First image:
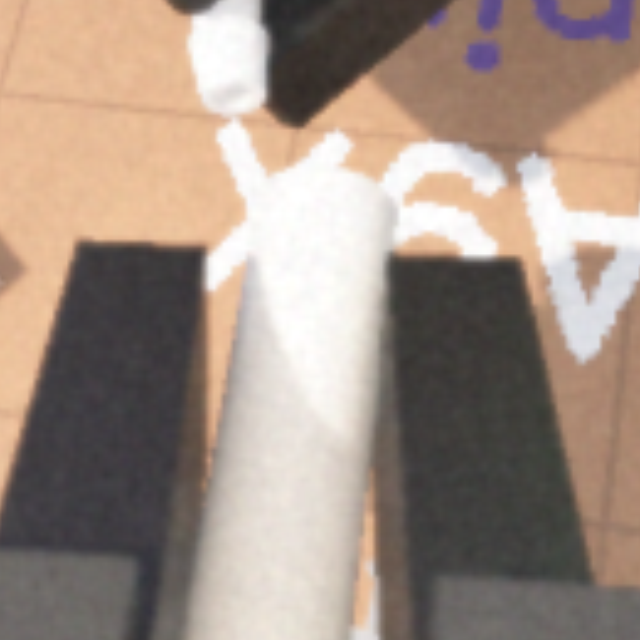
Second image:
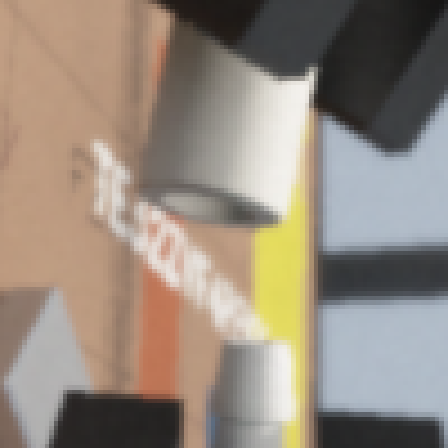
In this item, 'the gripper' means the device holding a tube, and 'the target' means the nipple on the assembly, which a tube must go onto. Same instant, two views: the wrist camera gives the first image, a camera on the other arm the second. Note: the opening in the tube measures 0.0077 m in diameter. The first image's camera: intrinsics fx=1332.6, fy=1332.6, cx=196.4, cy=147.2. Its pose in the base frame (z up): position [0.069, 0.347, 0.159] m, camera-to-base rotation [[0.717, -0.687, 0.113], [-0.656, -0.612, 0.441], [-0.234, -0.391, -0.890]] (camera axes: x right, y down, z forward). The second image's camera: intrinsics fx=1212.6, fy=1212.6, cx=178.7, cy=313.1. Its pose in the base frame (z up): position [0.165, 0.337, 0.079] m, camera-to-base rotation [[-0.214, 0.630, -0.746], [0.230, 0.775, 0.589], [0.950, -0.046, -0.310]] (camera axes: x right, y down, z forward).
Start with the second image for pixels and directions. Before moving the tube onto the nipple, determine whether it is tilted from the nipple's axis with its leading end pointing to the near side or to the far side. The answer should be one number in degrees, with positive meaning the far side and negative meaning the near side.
-12
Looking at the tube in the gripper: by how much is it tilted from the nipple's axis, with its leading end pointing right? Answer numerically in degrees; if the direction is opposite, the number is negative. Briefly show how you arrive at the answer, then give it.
Leading end at [208, 209]
10 mm back along its center line: [233, 90]
If it were straight, that would be at [217, 82]
The difference has a component of 15.9 px right
At about 12.51 px/mm, that's 15.9 / 12.51 = 1.3 mm
Its back end leans asin(1.3 / 10) = 7° that way, so its leading end points left
Answer: -7
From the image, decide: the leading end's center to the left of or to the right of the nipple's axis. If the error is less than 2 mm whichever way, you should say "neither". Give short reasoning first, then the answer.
Leading end at [208, 209], nipple at [255, 341]
Gap along the axis ≈ 10.8 mm
Pushed straight on, it lands at [199, 343]
Its miss has a component of 56.2 px left
Scale that way ≈ 12.12 px/mm
Offset = 56.2 / 12.12 = 4.6 mm
Answer: Left
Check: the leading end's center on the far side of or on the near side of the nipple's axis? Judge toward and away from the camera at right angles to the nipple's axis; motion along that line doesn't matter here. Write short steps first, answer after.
The second image: leading end at [208, 209], nipple at [255, 341]
The first image: leading end at [328, 203], nipple at [233, 97]
Let g be the gap along the axis, d the offset away from the second image's camera, and s the offset to the right in the second image
s ≈ -4.6 mm
In the second image it looks 10.3 mm out along the axis: 1.0 g + 0.08 d = 10.3
In the first image it looks 7.3 mm across the axis (right is positive): -0.9 d - 0.43 s = 7.3
Solving: g = 10.8 mm, d = -5.9 mm
Answer: Near side
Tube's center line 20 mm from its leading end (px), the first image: [297, 418]
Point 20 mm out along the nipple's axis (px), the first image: [252, 298]
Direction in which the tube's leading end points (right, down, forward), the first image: [0.18, -0.83, 0.54]
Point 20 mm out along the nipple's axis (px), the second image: [272, 104]
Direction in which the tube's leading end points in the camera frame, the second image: [-0.20, 0.97, -0.13]
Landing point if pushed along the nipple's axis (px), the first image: [315, 100]
